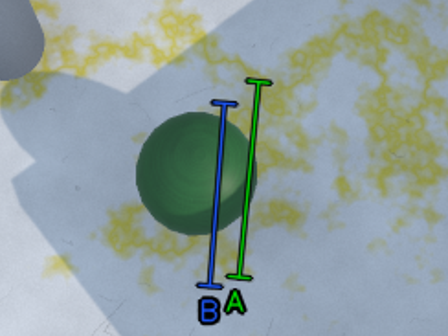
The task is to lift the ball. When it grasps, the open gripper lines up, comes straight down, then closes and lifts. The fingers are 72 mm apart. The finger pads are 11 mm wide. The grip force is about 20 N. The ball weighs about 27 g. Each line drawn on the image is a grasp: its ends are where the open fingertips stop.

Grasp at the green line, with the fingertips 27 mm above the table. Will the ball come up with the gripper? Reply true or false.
false
